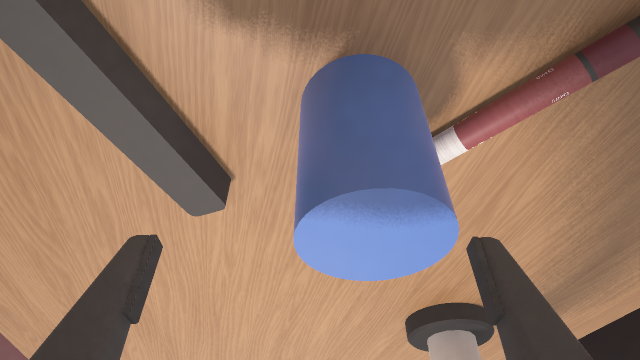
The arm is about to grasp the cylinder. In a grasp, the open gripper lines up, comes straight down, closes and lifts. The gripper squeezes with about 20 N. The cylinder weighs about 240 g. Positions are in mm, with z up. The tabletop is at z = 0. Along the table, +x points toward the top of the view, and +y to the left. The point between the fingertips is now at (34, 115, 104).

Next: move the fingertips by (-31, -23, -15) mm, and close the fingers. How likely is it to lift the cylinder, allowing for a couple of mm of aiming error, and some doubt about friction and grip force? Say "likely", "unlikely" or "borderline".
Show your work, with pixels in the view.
Open fingertips: (256, 252) and (495, 253)
Their height above the table: 90 mm
Way in: clear.
Between the pads: nothing. They close 3 mm short of it.
Answer: unlikely
